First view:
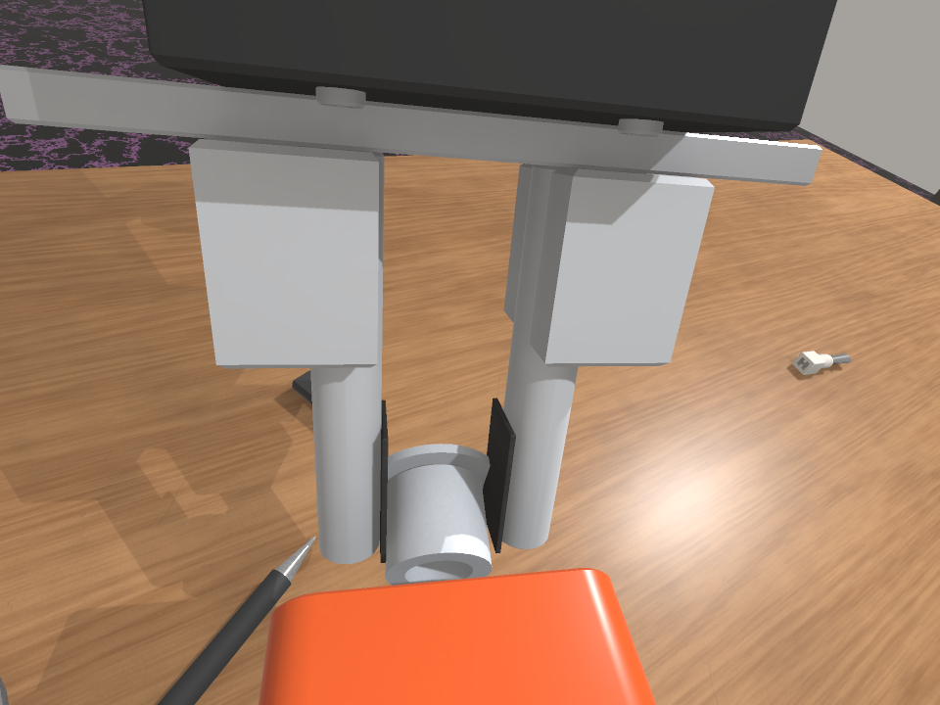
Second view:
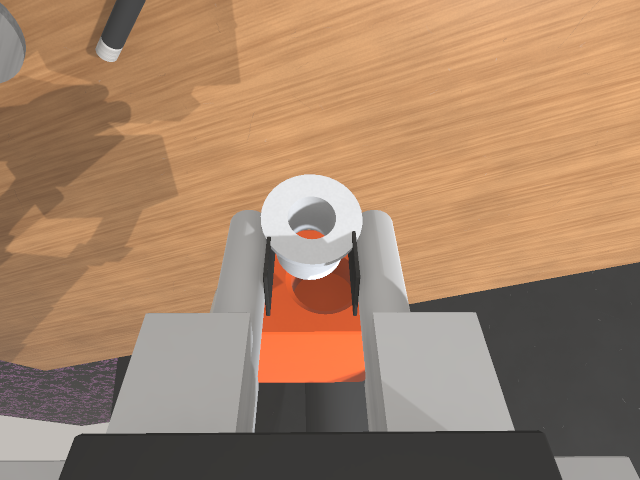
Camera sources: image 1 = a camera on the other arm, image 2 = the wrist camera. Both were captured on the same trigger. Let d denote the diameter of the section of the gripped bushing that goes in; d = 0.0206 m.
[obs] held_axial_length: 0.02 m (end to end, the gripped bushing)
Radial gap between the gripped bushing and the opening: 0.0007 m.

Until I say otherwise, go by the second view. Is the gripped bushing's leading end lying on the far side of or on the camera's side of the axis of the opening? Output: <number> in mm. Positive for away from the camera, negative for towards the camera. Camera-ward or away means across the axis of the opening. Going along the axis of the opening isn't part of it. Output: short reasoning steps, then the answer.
The second view: leading end at (309, 248), opening at (325, 277)
The first view: leading end at (439, 573), opening at (477, 627)
Let g be the gap along the axis, d the offset away from the second view's camera, and s the offset to the right in the second view
s ≈ -5.2 mm
In the second view it looks 8.7 mm out along the axis: 0.47 g + 0.88 d + 0.03 s = 8.7
In the first view it looks 10.2 mm out along the axis: 0.94 g - 0.33 d - 0.06 s = 10.2
Solving: g = 11.8 mm, d = 3.7 mm
Answer: 3.7
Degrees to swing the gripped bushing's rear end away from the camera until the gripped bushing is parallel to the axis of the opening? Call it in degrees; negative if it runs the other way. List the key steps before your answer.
If it were straight, the gripped bushing would be seen about 31° from end-on
It's seen about 25° from end-on
Its rear end leans 31 - 25 = 6° towards the camera, so its leading end points away from the camera
Answer: 6
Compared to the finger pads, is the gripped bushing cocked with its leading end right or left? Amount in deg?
left, 2°
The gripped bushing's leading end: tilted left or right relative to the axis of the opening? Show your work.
Leading end at (309, 248)
20 mm back along its center line: (311, 218)
If it were straight, that would be at (308, 210)
The difference has a component of 3.1 px right
At about 3.64 px/mm, that's 3.1 / 3.64 = 0.9 mm
Its rear end leans asin(0.9 / 20) = 3° that way, so its leading end points left
Answer: left
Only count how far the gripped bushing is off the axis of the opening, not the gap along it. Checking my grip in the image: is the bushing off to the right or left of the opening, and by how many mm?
Left, 5.2 mm
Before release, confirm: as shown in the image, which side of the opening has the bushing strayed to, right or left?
Left
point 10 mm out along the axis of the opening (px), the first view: (468, 570)
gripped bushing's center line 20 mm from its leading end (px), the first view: (434, 480)
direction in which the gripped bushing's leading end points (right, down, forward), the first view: [0.10, 0.73, -0.67]
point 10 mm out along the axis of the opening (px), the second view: (325, 262)
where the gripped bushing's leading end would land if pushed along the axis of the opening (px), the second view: (309, 267)
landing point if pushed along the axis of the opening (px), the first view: (446, 639)
